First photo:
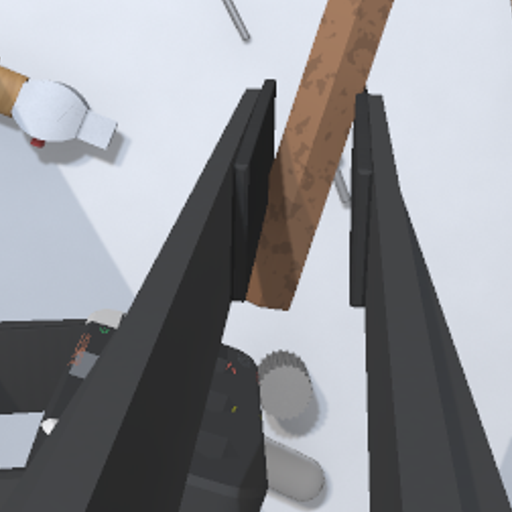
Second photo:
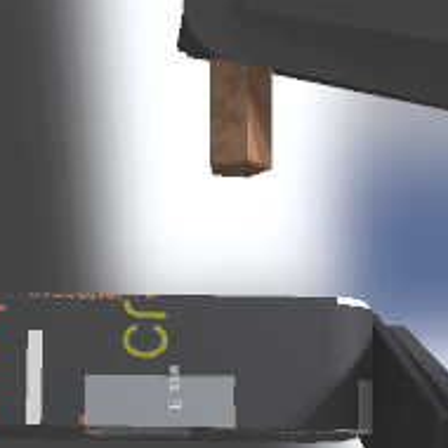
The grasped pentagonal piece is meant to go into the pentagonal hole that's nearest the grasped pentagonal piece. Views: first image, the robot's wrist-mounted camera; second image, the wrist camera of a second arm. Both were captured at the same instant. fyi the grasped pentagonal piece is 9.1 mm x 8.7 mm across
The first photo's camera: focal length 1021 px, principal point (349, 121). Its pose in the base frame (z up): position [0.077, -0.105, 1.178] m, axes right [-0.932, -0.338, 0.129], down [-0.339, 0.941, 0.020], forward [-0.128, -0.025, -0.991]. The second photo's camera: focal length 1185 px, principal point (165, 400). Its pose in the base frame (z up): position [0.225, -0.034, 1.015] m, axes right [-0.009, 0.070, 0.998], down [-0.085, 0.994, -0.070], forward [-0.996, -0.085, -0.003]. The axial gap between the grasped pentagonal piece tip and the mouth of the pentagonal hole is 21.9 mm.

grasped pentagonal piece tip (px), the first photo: (259, 299)
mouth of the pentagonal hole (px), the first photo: (209, 444)
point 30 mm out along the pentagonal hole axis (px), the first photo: (279, 253)
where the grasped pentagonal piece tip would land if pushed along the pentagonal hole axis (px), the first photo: (209, 435)
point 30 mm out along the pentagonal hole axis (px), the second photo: (261, 114)
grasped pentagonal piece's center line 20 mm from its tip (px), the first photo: (302, 172)
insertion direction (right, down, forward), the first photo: [-0.35, 0.94, 0.06]
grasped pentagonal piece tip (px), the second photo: (238, 170)
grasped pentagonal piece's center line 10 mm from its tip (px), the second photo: (238, 101)
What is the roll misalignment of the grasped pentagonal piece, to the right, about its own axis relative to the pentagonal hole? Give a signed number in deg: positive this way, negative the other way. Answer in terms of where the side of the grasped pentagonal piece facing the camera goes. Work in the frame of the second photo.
-6.1
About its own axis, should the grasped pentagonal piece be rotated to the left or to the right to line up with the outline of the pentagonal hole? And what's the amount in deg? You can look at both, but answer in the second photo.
6.1° right
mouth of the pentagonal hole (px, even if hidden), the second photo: (259, 324)
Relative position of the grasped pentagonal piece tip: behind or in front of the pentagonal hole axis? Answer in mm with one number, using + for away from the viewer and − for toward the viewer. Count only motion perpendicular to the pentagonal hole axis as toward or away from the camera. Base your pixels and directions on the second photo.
-0.3
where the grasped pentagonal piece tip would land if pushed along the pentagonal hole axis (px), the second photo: (237, 324)
